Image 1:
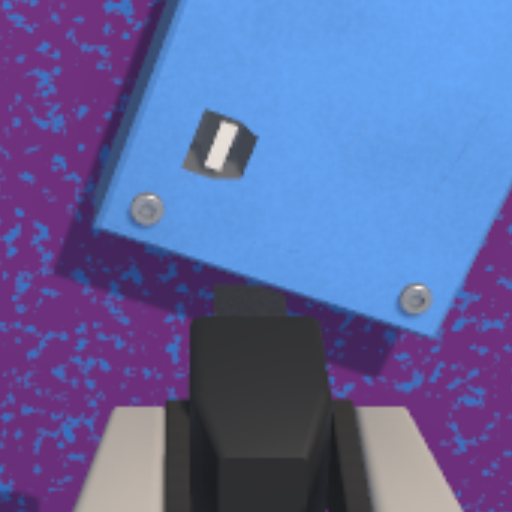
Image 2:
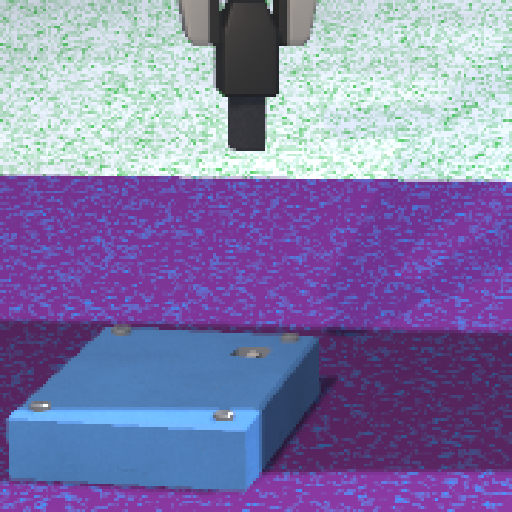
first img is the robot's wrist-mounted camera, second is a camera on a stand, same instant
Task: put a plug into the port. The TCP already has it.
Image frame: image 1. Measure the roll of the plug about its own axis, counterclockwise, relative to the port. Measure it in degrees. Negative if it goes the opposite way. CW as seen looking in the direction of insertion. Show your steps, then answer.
Across its tip, its midline runs from [213, 317] to [284, 317]
Matched to the port, that would run from [215, 306] to [281, 328]
So it's rolled about 21° counterclockwise
=> 21
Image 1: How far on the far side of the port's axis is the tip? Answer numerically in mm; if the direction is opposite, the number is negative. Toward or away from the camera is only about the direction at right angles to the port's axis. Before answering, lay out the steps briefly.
Image 1: tip at [248, 317], port at [221, 148]
Image 2: tip at [245, 147], port at [251, 352]
Let g be the gap along the axis, d the offset away from image 1's camera, and s the offset to the right in image 1
s ≈ 0.1 mm
In image 1 it looks 17.4 mm out along the axis: 0.36 g + 0.93 d = 17.4
In image 2 it looks 43.9 mm out along the axis: 0.96 g + 0.25 d - 0.07 s = 43.9
Solving: g = 45.4 mm, d = 1.1 mm
=> 1.1
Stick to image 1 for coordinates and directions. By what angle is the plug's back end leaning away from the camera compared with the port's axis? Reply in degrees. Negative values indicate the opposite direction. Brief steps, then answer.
Tip at [248, 317]
30 mm back along its center line: [261, 490]
If it were straight, that would be at [273, 476]
The difference has a component of 12.1 px farther from the camera
At about 9.74 px/mm, that's 12.1 / 9.74 = 1.2 mm
Its back end leans asin(1.2 / 30) = 2° that way, so its tip points closer to the camera
=> 2
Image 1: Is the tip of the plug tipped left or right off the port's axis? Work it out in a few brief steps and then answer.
Tip at [248, 317]
30 mm back along its center line: [261, 490]
If it were straight, that would be at [273, 476]
The difference has a component of 13.5 px left
At about 11.66 px/mm, that's 13.5 / 11.66 = 1.2 mm
Its back end leans asin(1.2 / 30) = 2° that way, so its tip points right
=> Right
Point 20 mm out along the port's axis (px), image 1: [230, 210]
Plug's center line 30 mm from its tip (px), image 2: [246, 7]
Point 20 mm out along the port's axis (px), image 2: [249, 263]
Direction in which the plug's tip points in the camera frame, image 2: [-0.03, 0.97, 0.24]
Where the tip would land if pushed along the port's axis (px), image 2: [249, 350]
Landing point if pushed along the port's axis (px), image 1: [223, 157]
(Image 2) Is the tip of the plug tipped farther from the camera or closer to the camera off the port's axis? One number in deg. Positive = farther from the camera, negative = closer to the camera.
-3
